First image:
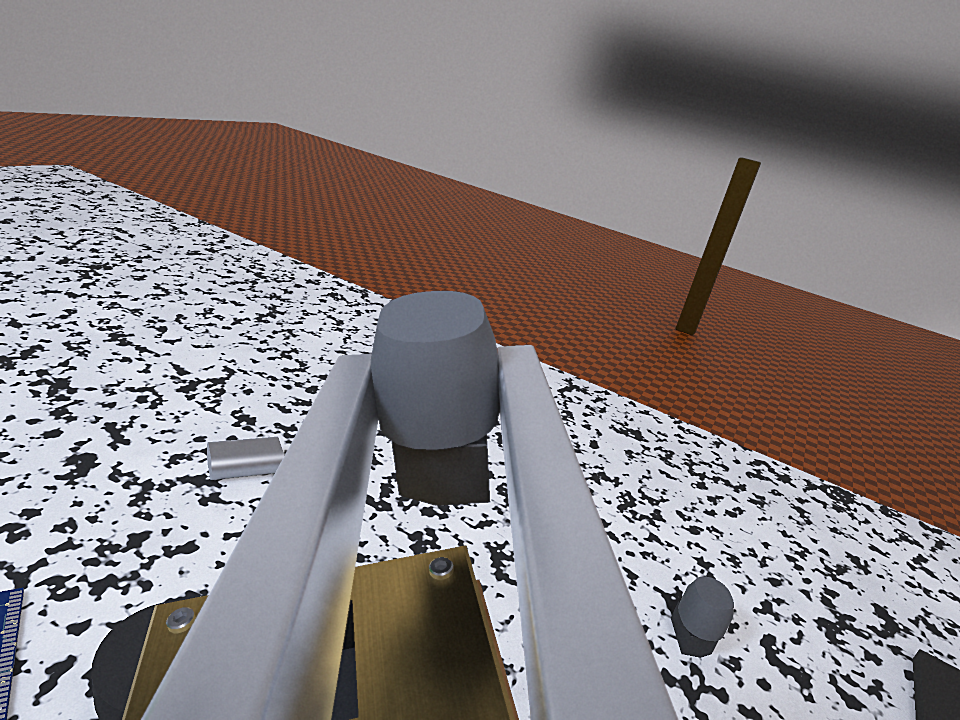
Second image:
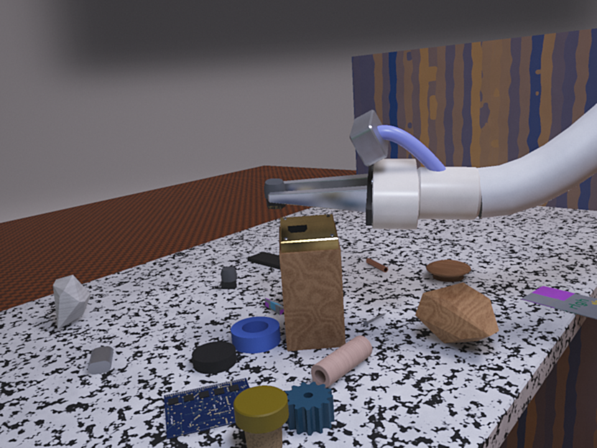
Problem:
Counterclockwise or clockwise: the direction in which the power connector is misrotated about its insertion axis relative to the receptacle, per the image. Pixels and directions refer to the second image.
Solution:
clockwise

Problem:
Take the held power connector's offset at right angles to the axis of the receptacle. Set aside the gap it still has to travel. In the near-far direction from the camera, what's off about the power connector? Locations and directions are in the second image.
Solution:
It's too far from the camera.

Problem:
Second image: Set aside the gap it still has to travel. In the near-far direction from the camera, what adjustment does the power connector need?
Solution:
Move it nearer the camera.

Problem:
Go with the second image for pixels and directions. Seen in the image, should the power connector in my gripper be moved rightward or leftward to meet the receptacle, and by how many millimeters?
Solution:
Rightward, 20.8 mm

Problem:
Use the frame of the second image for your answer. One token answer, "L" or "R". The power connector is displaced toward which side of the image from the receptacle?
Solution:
L

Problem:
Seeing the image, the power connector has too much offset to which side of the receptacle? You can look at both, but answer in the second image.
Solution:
The left
